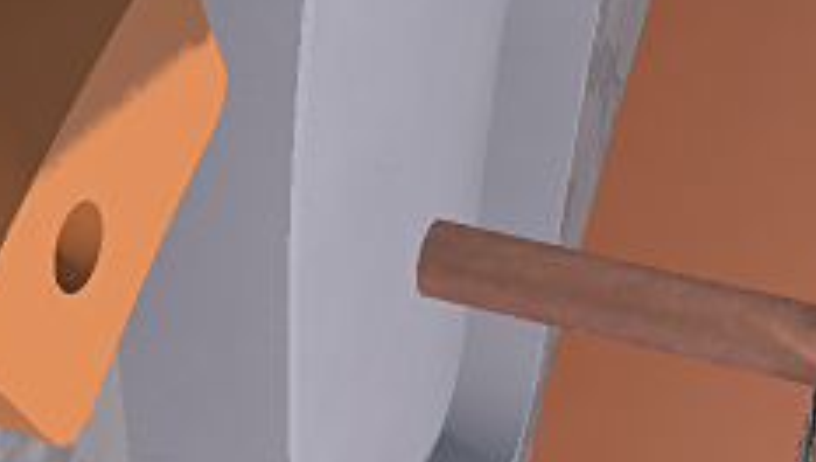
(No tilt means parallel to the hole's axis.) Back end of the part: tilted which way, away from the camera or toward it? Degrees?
Toward the camera, 5°

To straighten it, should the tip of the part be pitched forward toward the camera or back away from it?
The tip should be pitched forward toward the camera.

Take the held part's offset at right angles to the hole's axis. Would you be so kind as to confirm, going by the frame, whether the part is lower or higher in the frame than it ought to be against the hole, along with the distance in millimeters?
Higher, 5.3 mm
